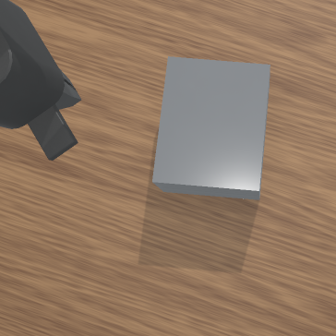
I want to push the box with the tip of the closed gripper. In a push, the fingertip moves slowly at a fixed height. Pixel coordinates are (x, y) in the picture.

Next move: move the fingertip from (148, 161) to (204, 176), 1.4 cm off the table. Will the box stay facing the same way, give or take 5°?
No
